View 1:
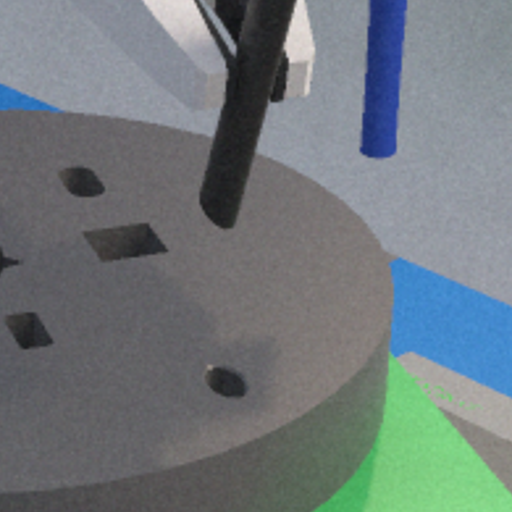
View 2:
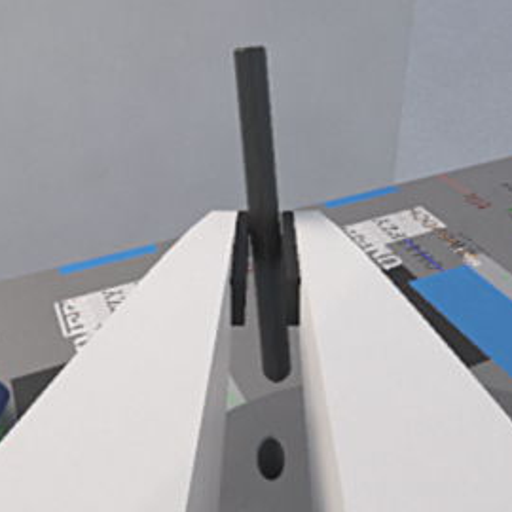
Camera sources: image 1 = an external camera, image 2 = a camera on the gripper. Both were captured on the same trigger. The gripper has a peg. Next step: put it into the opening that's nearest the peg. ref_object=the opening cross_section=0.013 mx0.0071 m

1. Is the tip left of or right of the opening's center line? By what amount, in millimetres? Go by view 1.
2.7 mm left
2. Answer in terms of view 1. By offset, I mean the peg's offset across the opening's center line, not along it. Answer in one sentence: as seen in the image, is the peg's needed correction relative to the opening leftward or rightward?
Its needed correction is rightward.
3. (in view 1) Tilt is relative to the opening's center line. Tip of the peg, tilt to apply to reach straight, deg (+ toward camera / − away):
14°
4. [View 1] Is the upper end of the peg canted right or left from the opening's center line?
right
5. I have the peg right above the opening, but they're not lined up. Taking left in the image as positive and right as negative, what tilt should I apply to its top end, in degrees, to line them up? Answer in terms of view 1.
10°
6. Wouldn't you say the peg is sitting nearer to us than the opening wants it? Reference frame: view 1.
No
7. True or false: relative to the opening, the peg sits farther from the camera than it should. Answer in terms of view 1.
True
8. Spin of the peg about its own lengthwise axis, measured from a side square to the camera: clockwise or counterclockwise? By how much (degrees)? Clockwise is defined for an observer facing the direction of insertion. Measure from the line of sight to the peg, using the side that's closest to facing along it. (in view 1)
28° counterclockwise
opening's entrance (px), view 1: [225, 380]
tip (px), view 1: [217, 209]
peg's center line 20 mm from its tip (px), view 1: [239, 127]
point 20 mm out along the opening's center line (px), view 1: [228, 290]
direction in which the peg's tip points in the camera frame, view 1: [-0.10, 0.67, 0.74]
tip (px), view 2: [277, 370]
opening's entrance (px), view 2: [271, 457]
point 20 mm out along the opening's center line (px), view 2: [271, 401]
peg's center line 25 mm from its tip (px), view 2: [267, 263]
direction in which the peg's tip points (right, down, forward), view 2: [0.08, 0.97, 0.24]
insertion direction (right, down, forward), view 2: [0.00, 0.86, 0.51]
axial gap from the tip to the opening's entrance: 35.1 mm
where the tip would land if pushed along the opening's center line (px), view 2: [275, 473]
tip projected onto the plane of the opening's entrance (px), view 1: [212, 370]
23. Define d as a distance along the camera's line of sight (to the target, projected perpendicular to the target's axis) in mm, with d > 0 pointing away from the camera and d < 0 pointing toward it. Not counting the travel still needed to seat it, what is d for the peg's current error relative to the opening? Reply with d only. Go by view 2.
-4.9
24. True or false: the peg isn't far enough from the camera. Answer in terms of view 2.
True
